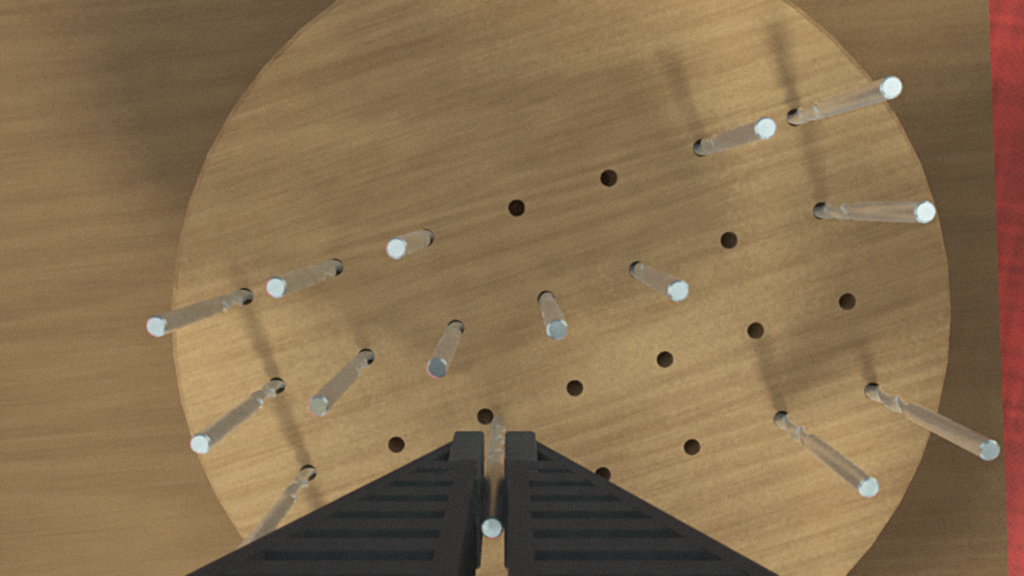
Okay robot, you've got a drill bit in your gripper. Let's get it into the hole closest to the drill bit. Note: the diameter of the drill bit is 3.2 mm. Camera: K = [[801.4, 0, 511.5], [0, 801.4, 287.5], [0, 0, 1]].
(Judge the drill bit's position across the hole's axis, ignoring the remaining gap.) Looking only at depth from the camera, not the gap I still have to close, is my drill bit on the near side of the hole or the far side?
It's on the far side.
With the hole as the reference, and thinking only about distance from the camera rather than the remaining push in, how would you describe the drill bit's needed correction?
Closer to the camera
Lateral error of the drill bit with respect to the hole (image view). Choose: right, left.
Right
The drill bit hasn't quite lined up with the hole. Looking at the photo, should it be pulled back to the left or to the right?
It should be pulled back to the left.
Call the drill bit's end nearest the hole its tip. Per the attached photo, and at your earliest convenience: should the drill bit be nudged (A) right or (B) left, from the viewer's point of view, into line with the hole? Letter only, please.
B
